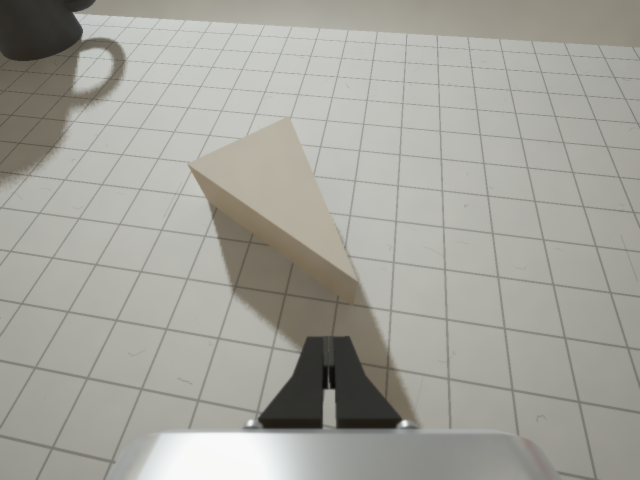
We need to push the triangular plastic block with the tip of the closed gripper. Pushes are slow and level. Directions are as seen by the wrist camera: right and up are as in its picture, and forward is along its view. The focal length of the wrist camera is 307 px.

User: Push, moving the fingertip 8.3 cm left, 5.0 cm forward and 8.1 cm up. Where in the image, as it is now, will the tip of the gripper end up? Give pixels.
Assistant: (174, 167)

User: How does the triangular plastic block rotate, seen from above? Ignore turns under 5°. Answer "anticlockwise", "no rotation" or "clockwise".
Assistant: no rotation

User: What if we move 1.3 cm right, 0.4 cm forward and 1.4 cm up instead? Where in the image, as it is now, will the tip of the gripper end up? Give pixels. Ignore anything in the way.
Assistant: (360, 307)

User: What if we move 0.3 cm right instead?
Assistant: (335, 346)
